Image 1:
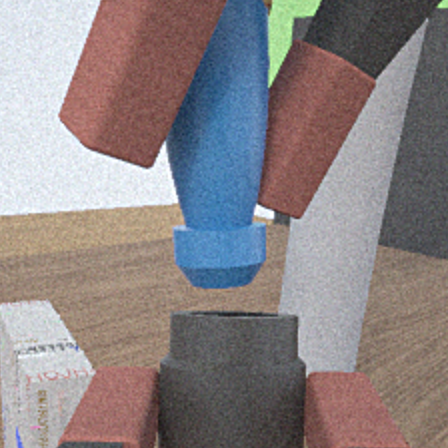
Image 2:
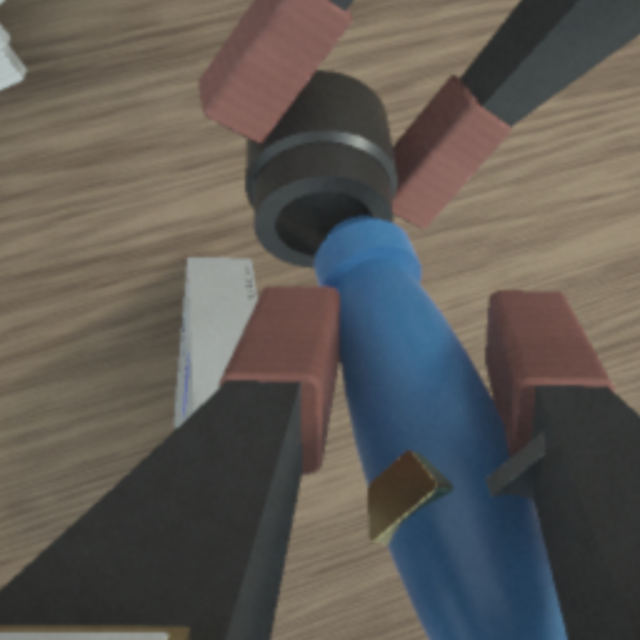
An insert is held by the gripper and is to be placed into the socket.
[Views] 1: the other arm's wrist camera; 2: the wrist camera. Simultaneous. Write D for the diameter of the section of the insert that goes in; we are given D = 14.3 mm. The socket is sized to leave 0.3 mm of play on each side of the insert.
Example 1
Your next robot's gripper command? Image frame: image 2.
Tilt the insert's rear end 10.3° left and 5.4° to the far side, pivoting on its leading end. Move the insert 0.46 cm left and 0.18 cm to the far side. Then push it straight in.
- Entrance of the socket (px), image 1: (234, 314)
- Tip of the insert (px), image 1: (221, 282)
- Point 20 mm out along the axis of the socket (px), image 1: (237, 192)
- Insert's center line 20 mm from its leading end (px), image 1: (215, 152)
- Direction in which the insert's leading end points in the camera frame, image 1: [0.04, 0.97, 0.23]
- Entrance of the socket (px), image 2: (324, 225)
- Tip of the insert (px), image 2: (356, 241)
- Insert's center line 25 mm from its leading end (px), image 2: (407, 376)
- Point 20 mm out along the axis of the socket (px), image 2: (331, 335)
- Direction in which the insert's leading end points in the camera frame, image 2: [-0.31, -0.65, 0.70]
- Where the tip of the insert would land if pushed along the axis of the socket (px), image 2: (354, 215)
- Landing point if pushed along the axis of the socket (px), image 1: (220, 315)
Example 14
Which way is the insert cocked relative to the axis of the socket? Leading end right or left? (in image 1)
Right
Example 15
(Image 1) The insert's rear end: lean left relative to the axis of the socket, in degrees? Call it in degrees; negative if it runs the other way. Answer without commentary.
4.0
